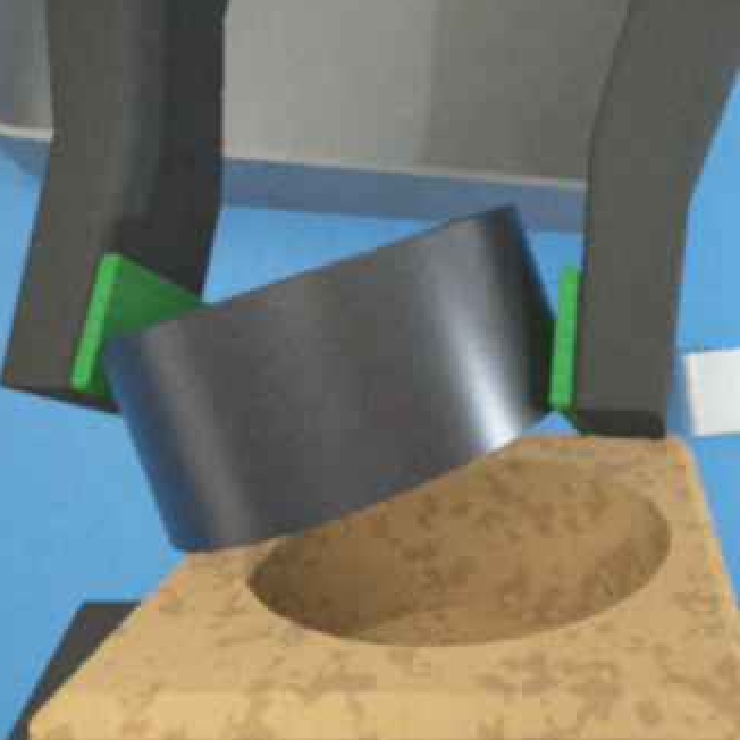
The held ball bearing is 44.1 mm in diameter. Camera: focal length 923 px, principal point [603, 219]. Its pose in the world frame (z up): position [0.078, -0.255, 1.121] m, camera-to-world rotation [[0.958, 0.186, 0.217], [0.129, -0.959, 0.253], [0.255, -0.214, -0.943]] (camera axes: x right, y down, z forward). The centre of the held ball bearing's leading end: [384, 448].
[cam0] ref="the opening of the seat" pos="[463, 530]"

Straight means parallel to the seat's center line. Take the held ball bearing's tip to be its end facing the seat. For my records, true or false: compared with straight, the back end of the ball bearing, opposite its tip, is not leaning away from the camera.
False

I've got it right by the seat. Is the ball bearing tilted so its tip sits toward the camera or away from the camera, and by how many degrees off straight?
Tip toward the camera, 7.2°

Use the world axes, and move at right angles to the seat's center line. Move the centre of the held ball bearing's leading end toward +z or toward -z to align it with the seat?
+z

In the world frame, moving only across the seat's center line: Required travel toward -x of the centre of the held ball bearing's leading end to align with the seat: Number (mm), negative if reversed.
-8.0

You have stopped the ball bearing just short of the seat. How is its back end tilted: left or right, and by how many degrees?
Left, 18.3°

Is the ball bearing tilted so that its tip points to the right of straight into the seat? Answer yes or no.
yes

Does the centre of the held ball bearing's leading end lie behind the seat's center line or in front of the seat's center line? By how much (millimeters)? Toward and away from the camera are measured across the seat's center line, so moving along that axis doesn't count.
Behind, 3.2 mm

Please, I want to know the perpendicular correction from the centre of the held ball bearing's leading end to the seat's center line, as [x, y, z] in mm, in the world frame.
[8.0, 0.5, 3.6]

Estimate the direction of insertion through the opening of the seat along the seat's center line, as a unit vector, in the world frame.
[0.20, -0.93, -0.31]
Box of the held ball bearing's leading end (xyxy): [170, 370, 576, 553]
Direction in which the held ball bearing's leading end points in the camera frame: [0.32, 0.95, 0.04]
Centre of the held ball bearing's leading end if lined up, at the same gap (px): [462, 453]
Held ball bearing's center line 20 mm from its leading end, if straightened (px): [381, 264]
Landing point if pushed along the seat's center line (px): [385, 524]
